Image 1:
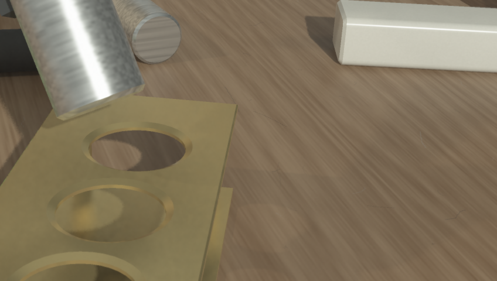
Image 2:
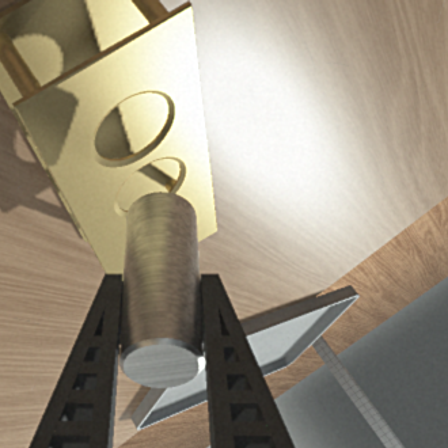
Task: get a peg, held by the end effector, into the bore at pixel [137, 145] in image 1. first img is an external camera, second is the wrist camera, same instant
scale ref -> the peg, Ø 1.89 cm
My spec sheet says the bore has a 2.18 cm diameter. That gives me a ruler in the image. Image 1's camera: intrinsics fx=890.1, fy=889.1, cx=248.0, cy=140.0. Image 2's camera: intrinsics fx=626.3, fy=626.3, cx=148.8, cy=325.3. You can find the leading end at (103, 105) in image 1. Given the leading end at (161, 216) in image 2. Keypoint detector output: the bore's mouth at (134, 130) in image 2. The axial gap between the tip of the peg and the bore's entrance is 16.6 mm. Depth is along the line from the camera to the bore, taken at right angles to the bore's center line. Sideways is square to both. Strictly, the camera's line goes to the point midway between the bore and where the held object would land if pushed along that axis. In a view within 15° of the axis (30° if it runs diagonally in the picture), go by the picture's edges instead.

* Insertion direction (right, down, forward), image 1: [-0.06, 0.89, 0.44]
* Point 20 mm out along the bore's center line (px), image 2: (173, 186)
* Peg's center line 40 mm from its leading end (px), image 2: (161, 334)
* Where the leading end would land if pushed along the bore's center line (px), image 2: (131, 173)
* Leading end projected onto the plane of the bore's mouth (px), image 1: (104, 177)

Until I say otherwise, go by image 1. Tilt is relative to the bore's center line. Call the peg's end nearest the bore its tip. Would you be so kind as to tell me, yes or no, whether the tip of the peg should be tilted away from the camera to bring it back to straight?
Yes

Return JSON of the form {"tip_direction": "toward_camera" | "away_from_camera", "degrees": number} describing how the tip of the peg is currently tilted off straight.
{"tip_direction": "toward_camera", "degrees": 26}

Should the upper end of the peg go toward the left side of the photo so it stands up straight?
No

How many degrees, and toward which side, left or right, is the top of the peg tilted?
21 degrees, left

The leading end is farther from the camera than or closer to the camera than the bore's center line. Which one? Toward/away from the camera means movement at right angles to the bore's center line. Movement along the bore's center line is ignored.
Closer

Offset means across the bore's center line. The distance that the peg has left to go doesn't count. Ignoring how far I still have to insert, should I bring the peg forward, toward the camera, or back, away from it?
I should bring it back.

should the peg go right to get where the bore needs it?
yes

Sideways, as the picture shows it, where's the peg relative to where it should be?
Too far left
